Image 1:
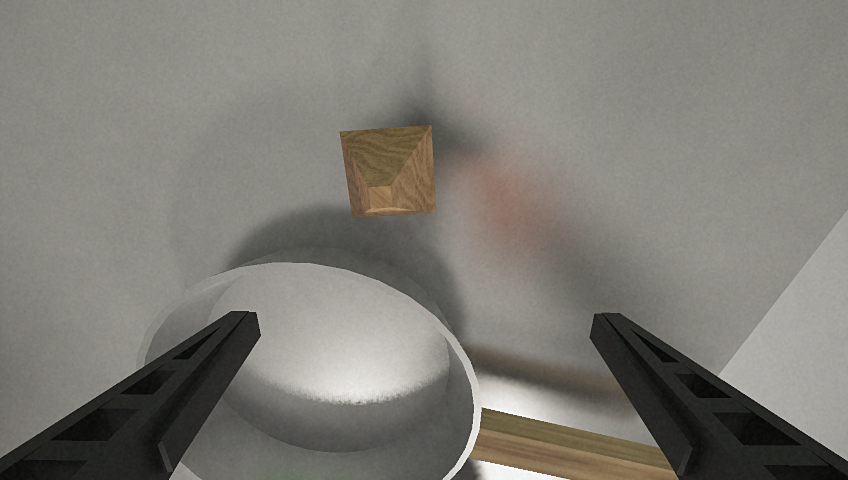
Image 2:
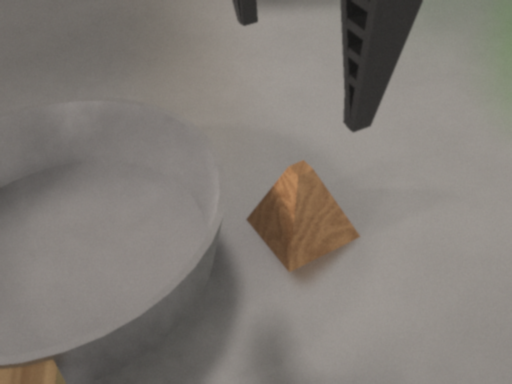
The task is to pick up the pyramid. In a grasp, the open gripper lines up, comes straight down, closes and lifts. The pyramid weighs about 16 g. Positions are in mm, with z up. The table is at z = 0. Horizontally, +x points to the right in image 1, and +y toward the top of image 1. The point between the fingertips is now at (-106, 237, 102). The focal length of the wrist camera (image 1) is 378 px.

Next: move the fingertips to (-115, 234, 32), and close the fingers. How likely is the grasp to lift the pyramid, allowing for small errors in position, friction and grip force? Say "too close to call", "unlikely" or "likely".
unlikely

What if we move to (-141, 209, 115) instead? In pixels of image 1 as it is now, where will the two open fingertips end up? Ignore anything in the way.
(96, 462) and (432, 465)

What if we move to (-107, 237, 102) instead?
(254, 323) and (586, 325)

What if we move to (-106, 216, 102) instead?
(273, 395) and (576, 397)

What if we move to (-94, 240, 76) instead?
(338, 256) and (598, 257)

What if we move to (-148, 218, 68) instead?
(180, 309) and (407, 310)

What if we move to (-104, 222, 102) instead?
(278, 374) and (588, 376)

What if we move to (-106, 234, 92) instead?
(278, 306) and (572, 307)
